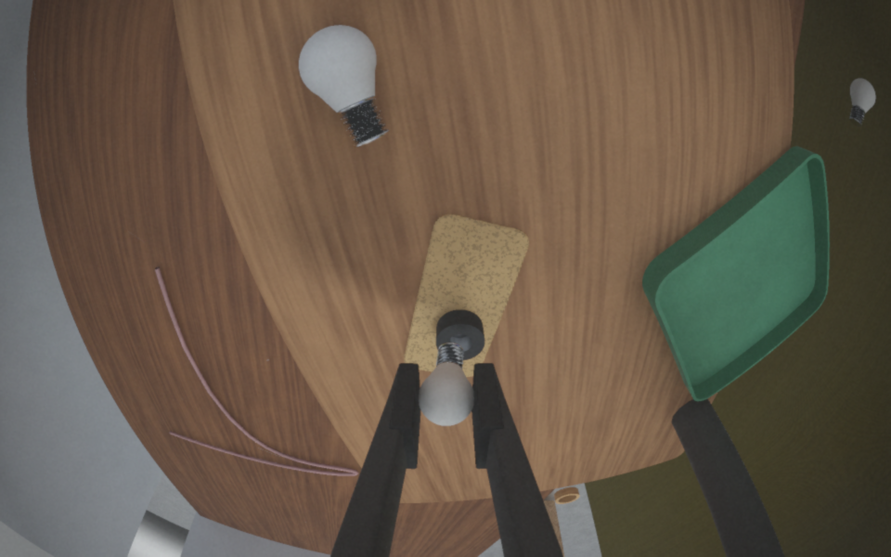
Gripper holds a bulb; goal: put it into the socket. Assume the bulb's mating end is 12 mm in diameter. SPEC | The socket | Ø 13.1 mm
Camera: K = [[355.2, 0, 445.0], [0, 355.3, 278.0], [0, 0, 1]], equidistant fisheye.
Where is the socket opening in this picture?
(460, 343)

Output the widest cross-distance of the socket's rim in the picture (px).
24

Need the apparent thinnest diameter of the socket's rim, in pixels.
18

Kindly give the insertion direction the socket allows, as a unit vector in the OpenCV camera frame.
[0.00, -0.52, 0.86]

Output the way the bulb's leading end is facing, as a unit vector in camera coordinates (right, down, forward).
[0.08, -0.62, 0.78]

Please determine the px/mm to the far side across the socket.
1.4

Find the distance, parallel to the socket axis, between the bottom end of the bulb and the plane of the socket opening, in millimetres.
26 mm

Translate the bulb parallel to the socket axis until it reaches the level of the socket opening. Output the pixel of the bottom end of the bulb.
(450, 315)

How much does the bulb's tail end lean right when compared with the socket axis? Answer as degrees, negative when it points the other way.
-5

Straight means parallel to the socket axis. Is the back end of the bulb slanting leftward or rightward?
It slants leftward.

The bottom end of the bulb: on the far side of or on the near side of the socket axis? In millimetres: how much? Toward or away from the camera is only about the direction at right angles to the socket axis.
19 mm to the near side

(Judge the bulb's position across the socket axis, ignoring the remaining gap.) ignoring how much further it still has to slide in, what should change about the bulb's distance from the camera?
make it farther

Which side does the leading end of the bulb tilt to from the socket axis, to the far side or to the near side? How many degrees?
7° to the near side
